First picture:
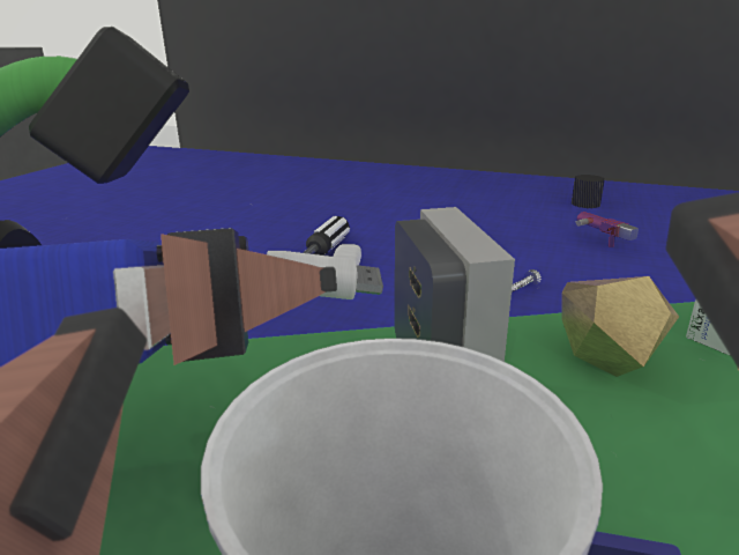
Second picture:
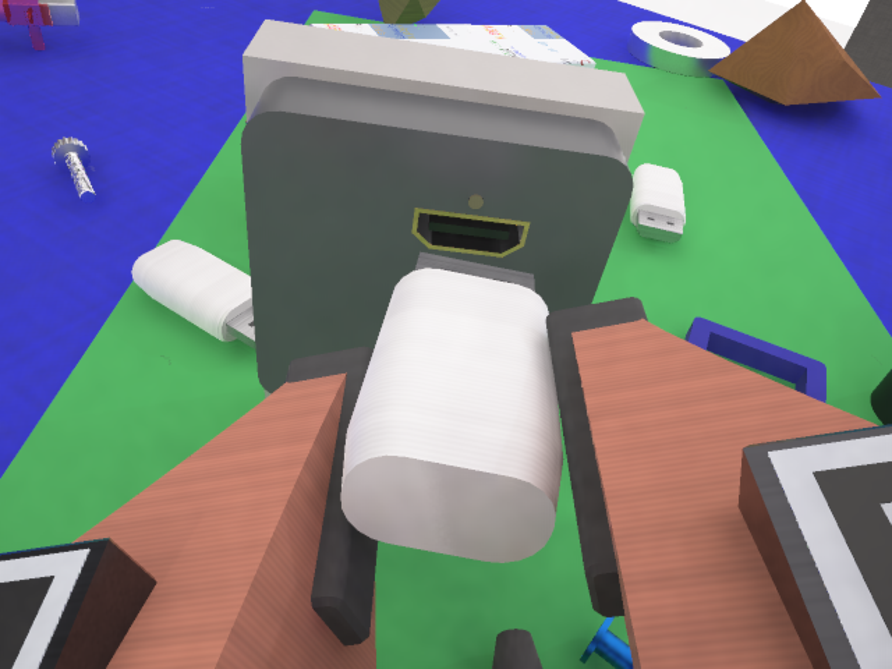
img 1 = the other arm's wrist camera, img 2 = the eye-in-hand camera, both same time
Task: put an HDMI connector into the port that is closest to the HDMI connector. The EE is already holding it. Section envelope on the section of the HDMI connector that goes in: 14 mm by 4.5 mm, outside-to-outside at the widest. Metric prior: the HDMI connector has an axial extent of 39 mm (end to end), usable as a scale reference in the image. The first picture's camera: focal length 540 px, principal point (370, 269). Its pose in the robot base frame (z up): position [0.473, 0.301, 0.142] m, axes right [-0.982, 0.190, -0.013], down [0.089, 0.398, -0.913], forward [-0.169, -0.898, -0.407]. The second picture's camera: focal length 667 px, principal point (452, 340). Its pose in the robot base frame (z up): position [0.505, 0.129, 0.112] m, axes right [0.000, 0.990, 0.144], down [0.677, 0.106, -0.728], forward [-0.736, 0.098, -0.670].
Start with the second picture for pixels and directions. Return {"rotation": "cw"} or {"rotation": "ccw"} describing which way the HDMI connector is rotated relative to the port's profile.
{"rotation": "cw"}

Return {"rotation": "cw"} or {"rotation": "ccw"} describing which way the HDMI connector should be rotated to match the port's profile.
{"rotation": "ccw"}
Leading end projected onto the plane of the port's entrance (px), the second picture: (471, 224)

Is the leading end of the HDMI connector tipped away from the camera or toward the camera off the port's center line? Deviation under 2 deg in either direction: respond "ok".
Away
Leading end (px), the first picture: (380, 282)
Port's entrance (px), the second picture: (469, 234)

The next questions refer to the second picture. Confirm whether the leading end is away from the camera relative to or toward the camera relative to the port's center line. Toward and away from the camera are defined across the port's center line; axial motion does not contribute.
Toward

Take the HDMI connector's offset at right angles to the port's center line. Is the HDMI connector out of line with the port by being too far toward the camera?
Yes

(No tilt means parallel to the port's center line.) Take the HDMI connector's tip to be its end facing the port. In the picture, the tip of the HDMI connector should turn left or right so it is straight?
left
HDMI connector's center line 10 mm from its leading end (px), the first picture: (351, 279)
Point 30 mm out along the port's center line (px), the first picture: (328, 291)
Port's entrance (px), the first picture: (414, 283)

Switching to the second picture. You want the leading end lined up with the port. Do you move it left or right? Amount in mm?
Left, 0.4 mm
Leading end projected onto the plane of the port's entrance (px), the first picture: (415, 279)
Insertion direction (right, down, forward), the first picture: [0.98, -0.09, 0.17]
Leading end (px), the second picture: (473, 278)
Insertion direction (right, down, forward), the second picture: [0.00, -0.68, 0.74]

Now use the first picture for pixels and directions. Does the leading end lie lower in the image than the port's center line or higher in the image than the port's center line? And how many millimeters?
Higher, 1.5 mm

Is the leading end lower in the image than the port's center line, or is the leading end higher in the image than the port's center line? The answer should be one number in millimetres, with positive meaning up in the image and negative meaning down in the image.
1.5
